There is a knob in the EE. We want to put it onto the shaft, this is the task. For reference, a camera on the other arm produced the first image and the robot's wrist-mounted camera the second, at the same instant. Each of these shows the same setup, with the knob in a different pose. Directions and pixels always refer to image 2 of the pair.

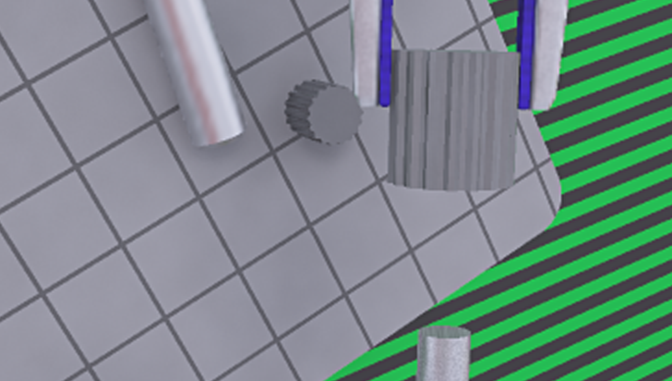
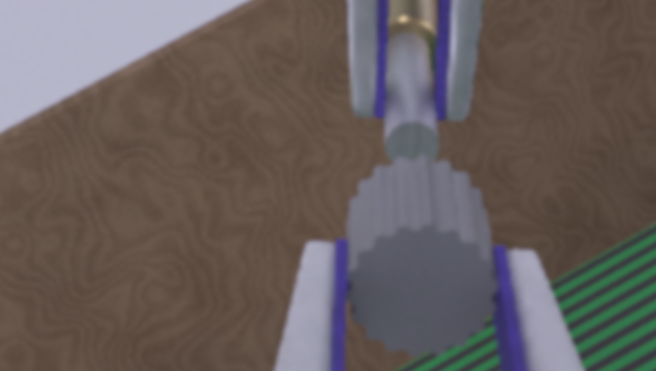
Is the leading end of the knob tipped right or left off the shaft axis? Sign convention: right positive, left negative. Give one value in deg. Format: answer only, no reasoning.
0.0
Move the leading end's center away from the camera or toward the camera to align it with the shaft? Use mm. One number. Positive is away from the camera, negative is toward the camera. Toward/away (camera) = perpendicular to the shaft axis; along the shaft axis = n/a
0.0
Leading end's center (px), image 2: [416, 217]
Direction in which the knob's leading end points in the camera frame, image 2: [0.05, -0.37, 0.93]

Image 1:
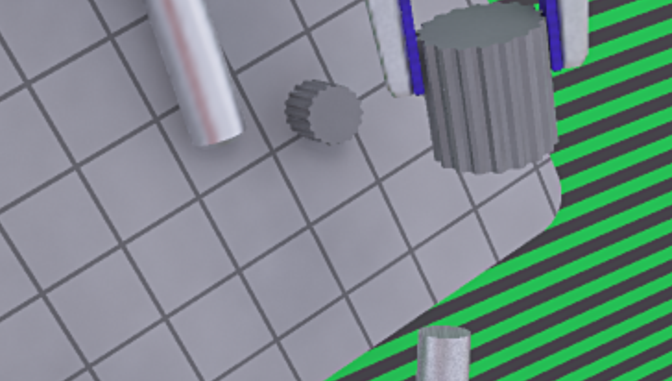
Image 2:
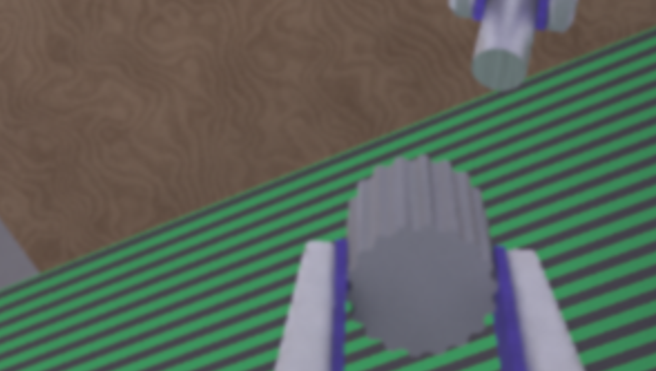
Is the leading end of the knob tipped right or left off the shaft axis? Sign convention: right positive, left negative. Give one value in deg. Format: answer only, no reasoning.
-8.8
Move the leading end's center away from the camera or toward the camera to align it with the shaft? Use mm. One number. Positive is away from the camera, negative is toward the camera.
-5.1
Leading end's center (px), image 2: [416, 217]
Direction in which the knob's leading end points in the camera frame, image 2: [0.05, -0.37, 0.93]

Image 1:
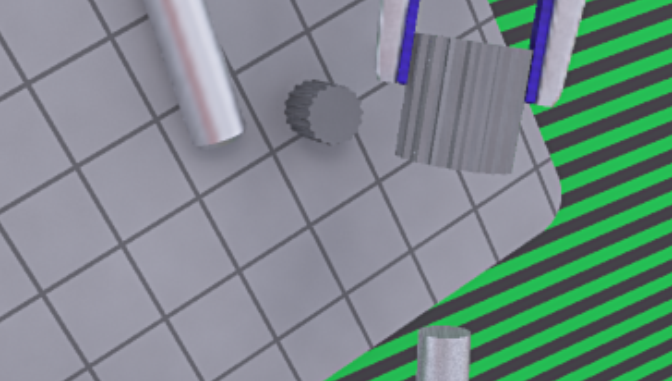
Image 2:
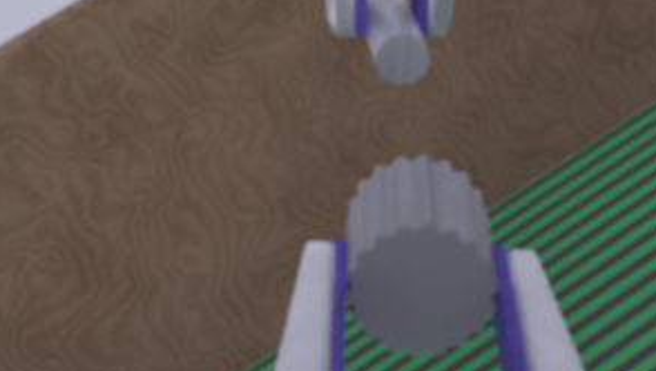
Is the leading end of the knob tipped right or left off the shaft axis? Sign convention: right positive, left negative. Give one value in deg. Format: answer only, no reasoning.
6.7
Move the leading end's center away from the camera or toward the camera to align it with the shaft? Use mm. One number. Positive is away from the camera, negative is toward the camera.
-12.1
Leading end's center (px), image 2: [416, 217]
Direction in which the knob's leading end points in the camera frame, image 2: [0.05, -0.37, 0.93]

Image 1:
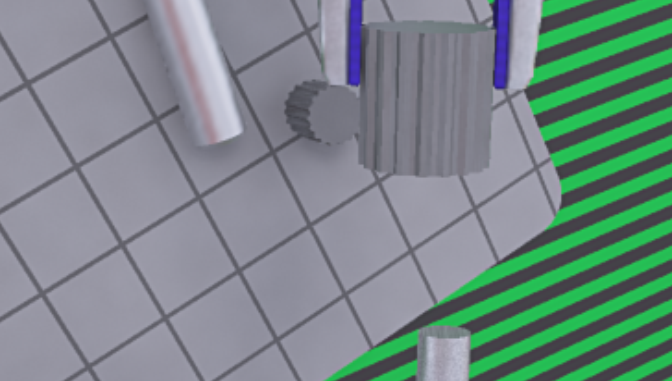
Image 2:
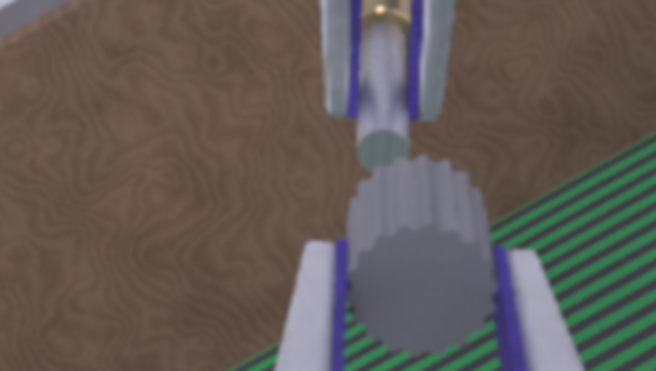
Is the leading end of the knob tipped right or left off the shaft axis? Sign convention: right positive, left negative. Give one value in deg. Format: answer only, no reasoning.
-0.5
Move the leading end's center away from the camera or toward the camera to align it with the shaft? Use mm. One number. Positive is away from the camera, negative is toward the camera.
5.3
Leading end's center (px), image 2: [416, 217]
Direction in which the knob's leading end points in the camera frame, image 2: [0.05, -0.37, 0.93]
